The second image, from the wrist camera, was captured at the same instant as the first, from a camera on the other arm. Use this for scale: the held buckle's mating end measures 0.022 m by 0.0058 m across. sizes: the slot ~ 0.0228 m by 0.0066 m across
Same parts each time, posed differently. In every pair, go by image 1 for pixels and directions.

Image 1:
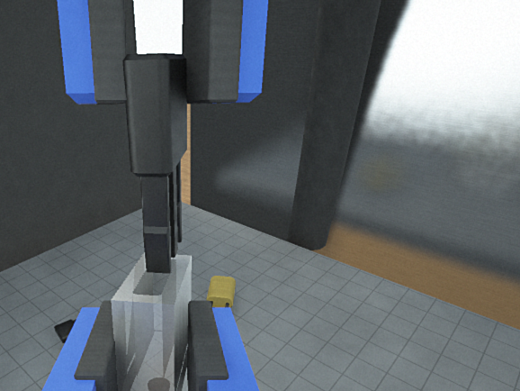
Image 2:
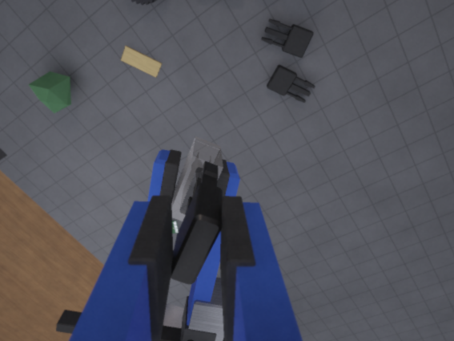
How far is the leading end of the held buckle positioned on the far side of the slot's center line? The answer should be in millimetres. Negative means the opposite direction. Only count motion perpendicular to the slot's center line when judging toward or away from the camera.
5.9
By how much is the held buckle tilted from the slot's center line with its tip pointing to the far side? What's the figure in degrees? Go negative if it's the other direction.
6
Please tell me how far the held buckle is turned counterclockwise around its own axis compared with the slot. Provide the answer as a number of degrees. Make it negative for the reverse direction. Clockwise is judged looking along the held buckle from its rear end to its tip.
0
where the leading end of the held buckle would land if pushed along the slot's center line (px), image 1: (165, 265)
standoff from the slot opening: 3.1 mm

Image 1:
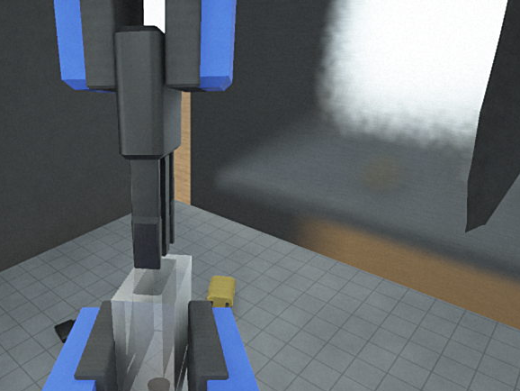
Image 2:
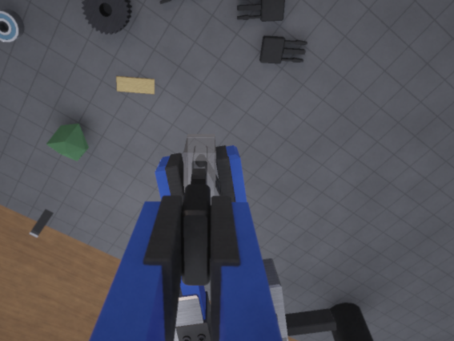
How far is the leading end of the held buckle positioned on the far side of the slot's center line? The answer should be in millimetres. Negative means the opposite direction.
0.0
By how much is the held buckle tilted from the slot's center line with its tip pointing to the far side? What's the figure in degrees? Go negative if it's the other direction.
0
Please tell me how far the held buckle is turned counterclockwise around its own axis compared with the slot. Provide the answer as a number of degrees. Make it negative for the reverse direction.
0
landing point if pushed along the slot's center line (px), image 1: (156, 274)
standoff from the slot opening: 5.5 mm

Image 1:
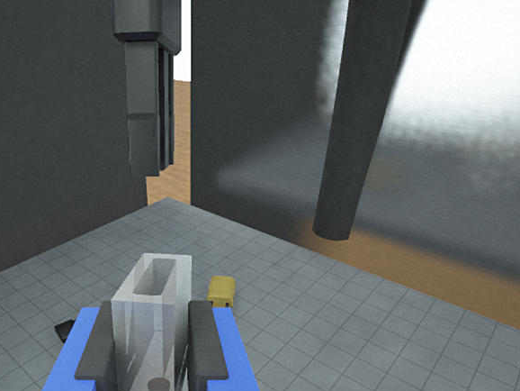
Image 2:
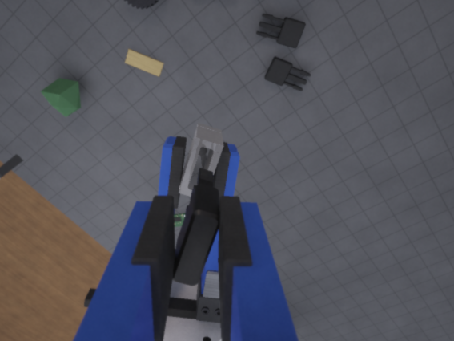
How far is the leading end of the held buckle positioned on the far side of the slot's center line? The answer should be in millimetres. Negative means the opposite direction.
-0.1
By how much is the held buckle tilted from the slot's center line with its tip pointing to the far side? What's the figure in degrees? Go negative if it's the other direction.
0
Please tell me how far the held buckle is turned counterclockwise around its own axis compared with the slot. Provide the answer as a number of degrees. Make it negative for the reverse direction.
0
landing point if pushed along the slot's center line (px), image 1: (156, 275)
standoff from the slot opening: 25.3 mm

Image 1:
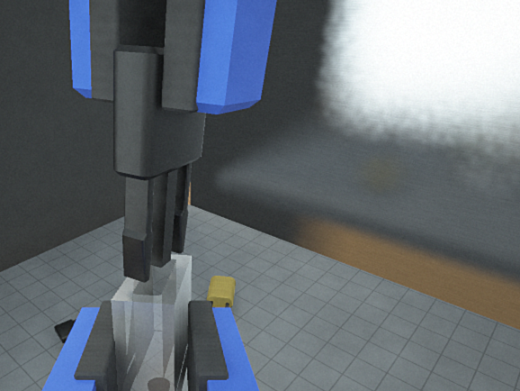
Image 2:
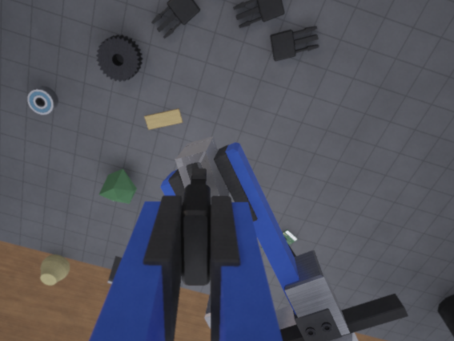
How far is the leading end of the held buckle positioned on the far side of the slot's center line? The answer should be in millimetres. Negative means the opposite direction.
0.0
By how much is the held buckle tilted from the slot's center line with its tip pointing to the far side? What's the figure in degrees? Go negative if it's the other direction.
6
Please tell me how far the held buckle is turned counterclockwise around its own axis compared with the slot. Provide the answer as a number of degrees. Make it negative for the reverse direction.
-17
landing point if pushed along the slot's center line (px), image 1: (156, 274)
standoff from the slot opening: 3.2 mm

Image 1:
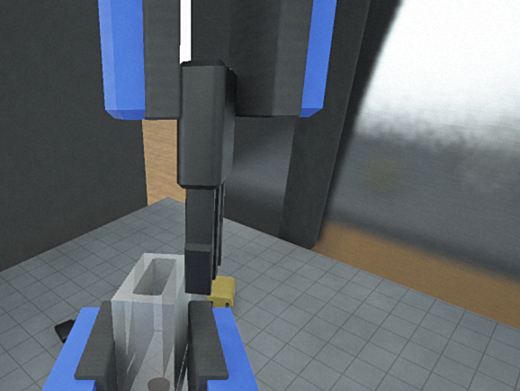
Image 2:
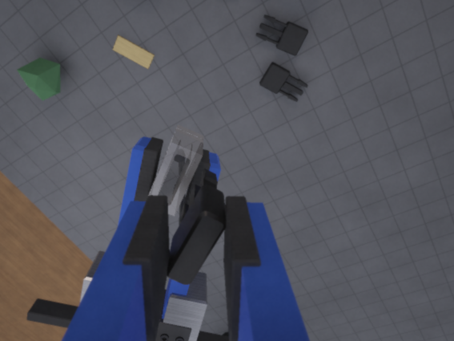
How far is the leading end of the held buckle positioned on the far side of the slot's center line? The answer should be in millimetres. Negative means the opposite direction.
-1.4
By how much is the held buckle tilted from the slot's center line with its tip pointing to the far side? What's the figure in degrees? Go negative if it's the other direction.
0
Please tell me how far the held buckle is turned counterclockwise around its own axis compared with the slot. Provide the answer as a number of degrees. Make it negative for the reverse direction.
-4
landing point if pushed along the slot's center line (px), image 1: (204, 277)
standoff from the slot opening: 0.2 mm

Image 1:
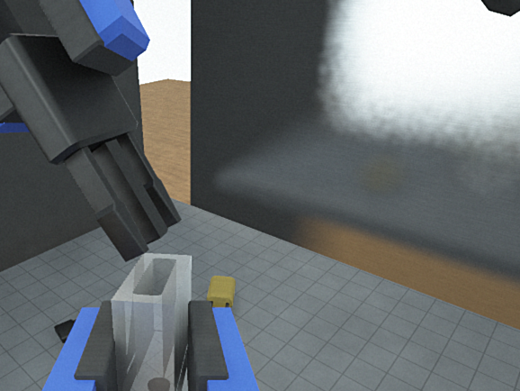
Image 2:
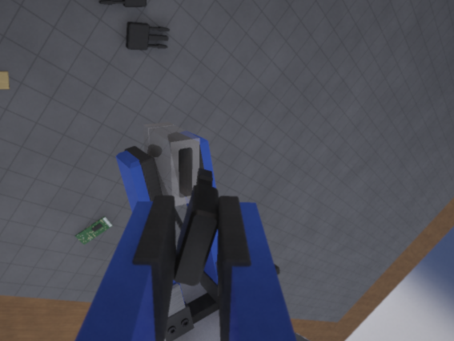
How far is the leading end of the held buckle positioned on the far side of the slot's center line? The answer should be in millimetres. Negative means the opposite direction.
-4.5
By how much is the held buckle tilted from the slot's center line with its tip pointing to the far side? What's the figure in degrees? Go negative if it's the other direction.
-9
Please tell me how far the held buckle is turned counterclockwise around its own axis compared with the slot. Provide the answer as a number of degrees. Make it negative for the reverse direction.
-15
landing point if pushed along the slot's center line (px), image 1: (156, 282)
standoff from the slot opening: 10.5 mm
